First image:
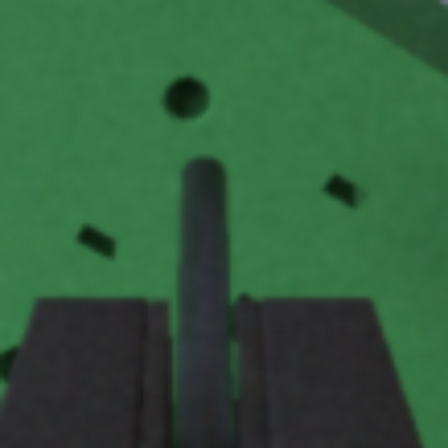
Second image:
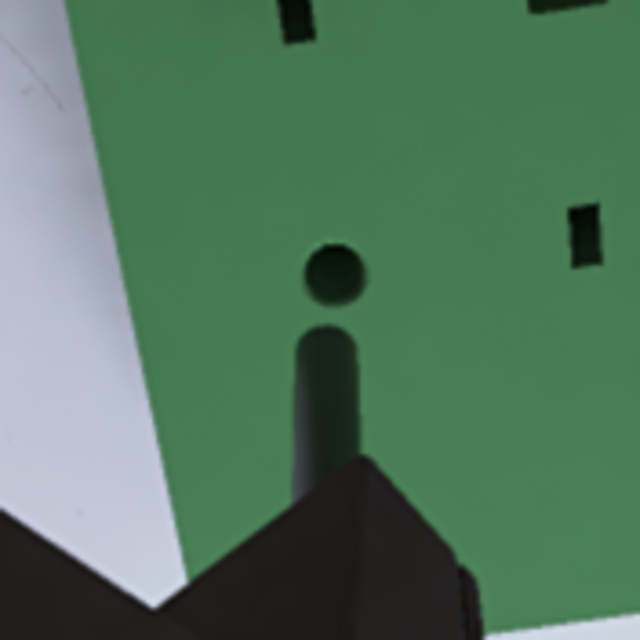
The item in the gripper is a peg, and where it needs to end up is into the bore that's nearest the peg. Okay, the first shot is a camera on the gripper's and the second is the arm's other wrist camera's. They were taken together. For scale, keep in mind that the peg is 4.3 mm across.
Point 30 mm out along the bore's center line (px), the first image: (181,240)
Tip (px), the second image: (326,355)
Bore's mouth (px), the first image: (188,101)
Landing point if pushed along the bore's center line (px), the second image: (319,256)
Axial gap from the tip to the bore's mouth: 17.7 mm
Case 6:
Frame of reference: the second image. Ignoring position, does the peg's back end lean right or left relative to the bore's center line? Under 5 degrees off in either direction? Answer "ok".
ok
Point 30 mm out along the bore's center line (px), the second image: (349,456)
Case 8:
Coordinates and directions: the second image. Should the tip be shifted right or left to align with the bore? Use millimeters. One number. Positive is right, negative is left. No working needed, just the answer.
+1.0
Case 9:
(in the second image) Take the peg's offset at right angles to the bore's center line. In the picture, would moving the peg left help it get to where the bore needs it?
No
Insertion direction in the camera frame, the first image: [0.01, -0.62, 0.79]
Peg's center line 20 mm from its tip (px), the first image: (203,281)
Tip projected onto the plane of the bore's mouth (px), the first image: (206,101)
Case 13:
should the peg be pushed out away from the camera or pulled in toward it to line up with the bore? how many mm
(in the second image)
pushed out away from the camera, 1.4 mm
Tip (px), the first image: (203,178)
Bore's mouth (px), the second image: (334,274)
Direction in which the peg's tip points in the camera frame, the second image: [0.00, -0.60, 0.80]
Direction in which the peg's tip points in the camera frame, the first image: [0.00, -0.60, 0.80]
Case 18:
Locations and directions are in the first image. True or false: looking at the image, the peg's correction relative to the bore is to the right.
False
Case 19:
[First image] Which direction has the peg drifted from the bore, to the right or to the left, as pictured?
It has drifted to the right.
